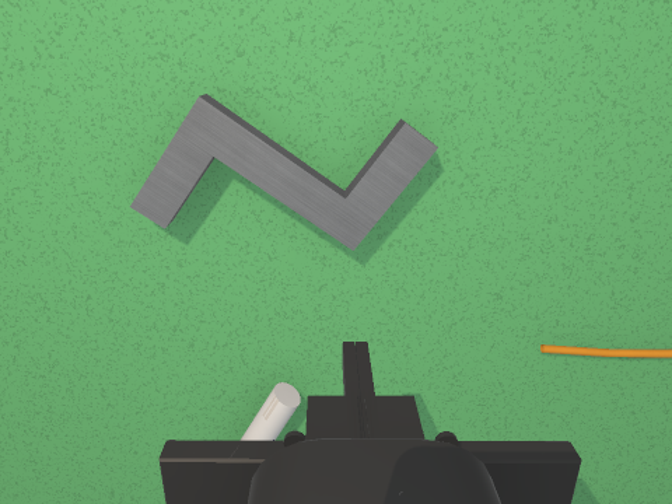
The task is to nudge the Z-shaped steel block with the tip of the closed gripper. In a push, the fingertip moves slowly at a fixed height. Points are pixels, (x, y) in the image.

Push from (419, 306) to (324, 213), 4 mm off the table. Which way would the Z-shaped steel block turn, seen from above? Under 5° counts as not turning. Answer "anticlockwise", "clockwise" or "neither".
neither
